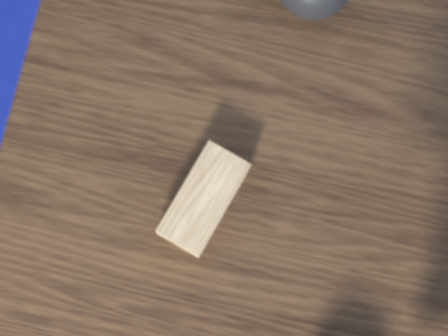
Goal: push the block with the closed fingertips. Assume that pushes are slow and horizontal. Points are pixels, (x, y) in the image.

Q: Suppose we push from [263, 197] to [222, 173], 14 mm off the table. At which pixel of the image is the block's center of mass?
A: [203, 199]

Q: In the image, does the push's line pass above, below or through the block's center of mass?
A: Above it

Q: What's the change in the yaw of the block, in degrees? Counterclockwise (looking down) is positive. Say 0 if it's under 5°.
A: 34
